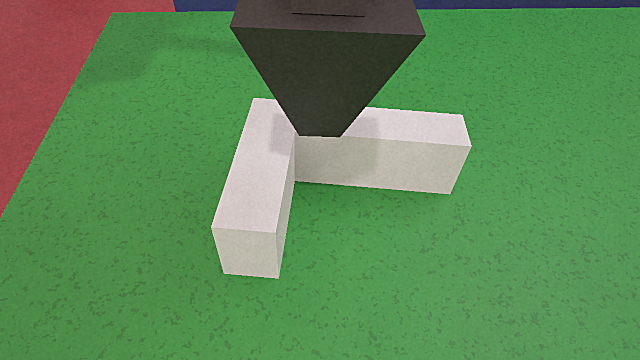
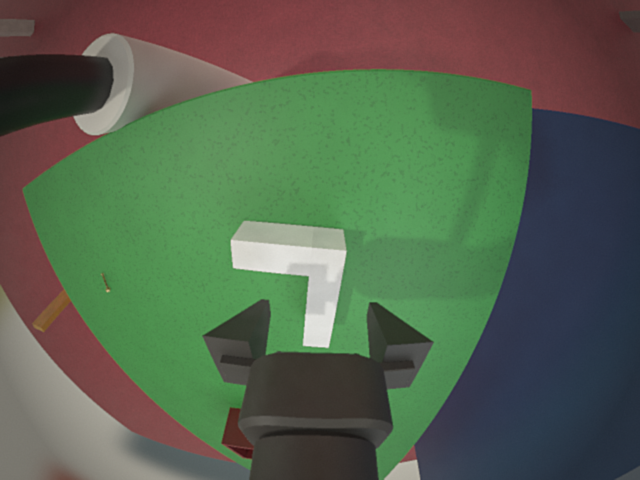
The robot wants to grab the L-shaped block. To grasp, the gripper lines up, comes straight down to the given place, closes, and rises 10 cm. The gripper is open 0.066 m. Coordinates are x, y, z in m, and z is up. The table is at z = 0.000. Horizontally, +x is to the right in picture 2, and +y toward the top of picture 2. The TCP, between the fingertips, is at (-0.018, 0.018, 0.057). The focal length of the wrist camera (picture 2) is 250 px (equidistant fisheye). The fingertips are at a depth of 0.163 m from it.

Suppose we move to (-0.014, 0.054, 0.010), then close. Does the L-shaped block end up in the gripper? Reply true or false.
false

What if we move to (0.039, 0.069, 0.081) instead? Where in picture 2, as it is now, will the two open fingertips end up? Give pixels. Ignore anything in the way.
(369, 264) and (483, 264)

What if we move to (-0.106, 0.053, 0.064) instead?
(142, 264) and (225, 271)

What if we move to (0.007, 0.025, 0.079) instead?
(304, 325) and (413, 324)

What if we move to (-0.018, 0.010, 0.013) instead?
(280, 278) and (359, 280)
